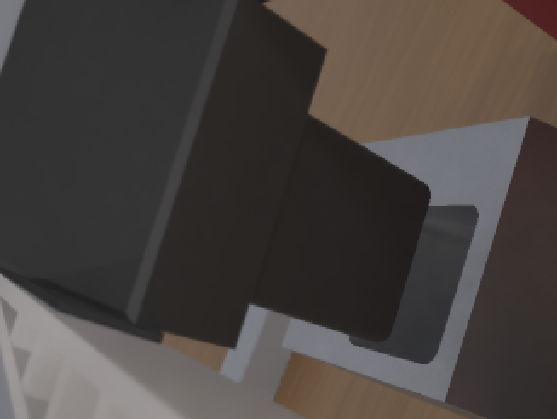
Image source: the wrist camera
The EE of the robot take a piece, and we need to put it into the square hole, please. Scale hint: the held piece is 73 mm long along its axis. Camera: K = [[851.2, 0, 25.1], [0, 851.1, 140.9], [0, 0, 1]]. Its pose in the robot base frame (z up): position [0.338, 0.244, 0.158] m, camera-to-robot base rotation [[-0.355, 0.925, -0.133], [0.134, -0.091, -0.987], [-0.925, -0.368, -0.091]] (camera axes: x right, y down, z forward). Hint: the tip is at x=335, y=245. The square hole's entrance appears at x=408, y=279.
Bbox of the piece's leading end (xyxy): [247, 157, 435, 347]
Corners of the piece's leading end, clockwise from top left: x=290, y=157, x=435, y=183, x=387, y=347, x=247, y=299
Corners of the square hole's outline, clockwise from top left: x=388, y=207, x=482, y=204, x=433, y=367, x=345, y=342
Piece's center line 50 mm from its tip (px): x=171, y=174
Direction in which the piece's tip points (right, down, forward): [0.73, 0.30, 0.61]
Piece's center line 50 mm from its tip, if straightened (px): x=96, y=149
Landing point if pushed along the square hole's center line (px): x=424, y=281
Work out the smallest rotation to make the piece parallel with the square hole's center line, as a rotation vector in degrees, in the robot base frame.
[32, -4, 0]
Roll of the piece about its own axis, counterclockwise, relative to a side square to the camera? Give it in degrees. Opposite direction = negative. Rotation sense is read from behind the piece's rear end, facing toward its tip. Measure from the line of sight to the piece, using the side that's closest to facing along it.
8.2
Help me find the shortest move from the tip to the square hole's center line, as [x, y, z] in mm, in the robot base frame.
[0.0, -5.5, 0.0]
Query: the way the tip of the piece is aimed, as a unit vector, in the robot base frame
[-0.07, -0.53, -0.84]
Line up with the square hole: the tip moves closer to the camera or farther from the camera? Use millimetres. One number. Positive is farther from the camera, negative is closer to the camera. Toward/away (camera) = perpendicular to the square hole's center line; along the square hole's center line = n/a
5.4
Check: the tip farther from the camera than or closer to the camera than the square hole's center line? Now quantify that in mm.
Closer, 5.4 mm
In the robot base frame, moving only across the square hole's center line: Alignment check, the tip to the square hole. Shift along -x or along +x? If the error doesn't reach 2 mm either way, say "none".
none
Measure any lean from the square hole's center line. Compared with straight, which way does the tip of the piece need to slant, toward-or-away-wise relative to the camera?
Toward the camera
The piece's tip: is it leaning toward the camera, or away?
away
